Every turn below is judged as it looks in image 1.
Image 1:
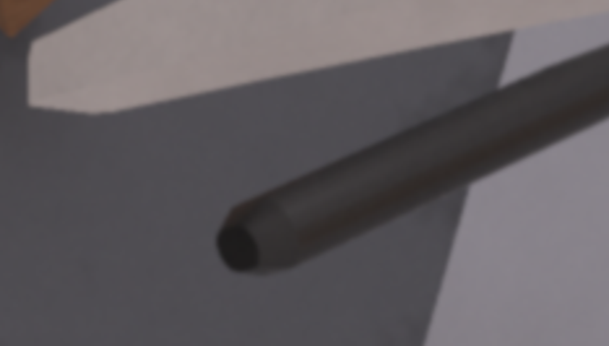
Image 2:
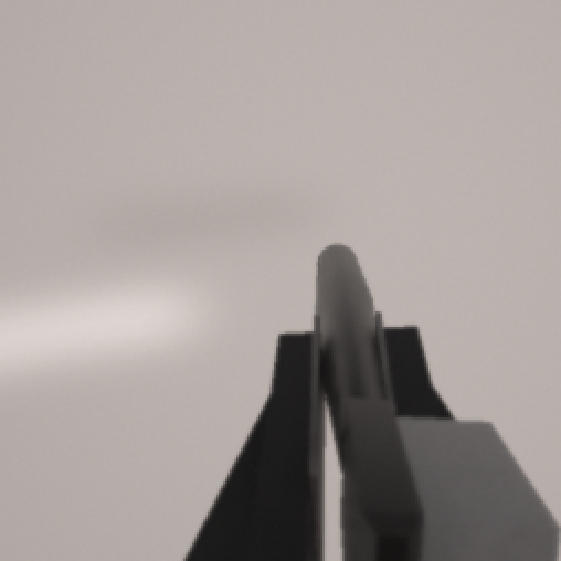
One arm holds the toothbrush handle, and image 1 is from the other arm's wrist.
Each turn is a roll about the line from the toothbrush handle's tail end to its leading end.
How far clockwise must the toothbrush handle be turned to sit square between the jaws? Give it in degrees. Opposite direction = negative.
7
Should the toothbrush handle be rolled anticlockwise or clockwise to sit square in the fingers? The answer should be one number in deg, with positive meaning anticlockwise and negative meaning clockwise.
-7
